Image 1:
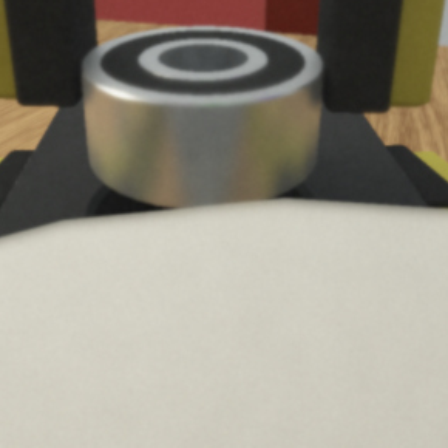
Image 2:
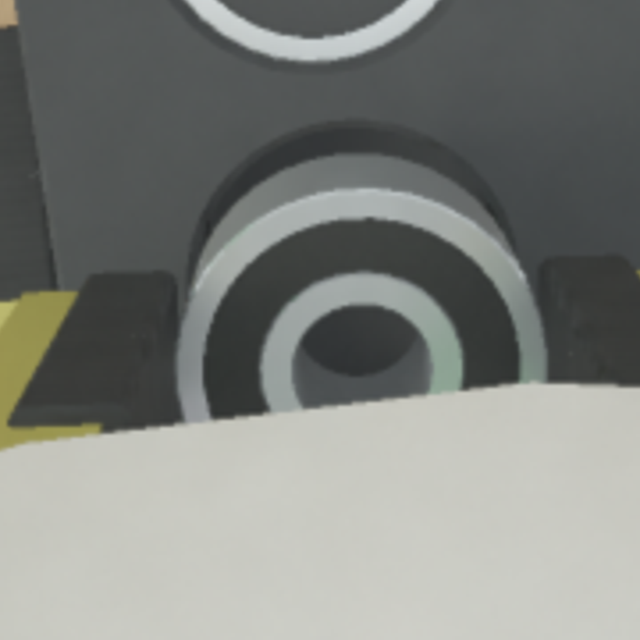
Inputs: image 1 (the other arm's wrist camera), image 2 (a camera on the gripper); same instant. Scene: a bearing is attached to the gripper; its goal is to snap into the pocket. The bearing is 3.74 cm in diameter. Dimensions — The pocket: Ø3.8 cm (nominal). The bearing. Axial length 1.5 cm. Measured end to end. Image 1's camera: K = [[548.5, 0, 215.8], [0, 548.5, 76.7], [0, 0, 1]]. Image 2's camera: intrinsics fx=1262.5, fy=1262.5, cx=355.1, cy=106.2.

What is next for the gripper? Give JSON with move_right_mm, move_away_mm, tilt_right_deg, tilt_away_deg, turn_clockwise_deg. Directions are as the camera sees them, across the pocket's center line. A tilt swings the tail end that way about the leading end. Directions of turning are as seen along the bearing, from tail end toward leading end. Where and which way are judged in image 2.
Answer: {"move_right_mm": -0.1, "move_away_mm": 0.1, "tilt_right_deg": 0, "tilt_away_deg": 0, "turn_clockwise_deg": 0}

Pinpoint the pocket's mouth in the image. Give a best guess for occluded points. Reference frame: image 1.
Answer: (203,206)

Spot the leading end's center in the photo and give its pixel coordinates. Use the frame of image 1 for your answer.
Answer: (203,144)

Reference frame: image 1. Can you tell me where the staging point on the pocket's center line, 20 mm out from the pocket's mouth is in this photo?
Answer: (202,100)

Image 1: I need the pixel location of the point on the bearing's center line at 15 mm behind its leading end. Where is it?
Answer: (203,59)

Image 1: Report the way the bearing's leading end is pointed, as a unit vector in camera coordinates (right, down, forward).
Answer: [0.00, 0.94, 0.35]

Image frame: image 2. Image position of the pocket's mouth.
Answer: (353,282)

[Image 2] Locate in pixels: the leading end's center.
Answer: (357,316)

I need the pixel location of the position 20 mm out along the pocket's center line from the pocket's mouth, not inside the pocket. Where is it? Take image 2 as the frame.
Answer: (358,344)

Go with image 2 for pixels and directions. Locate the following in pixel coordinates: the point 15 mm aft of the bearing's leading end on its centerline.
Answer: (362,369)

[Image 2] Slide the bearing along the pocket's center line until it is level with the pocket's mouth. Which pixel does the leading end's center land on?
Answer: (354,281)

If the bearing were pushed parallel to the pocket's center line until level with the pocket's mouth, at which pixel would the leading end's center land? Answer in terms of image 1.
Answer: (203,206)

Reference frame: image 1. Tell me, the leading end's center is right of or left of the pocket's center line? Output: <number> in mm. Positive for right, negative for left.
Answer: 0.1
